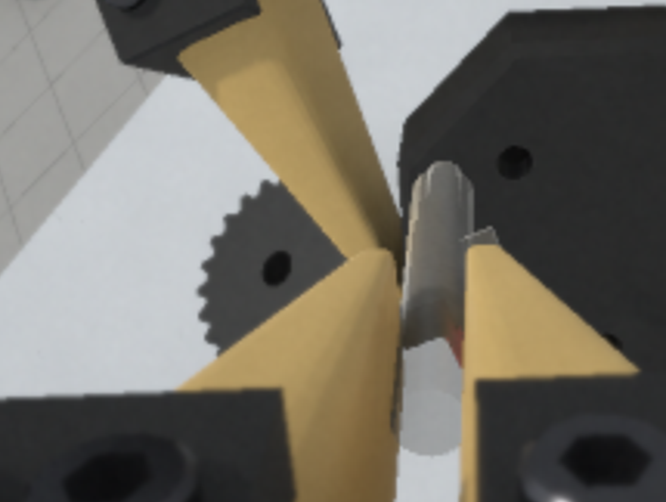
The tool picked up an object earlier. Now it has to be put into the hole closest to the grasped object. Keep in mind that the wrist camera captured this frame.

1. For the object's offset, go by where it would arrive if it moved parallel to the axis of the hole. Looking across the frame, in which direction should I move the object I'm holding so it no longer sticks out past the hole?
To the right.
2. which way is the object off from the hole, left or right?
left
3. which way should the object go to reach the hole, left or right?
right
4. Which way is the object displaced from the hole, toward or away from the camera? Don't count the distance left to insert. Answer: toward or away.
toward
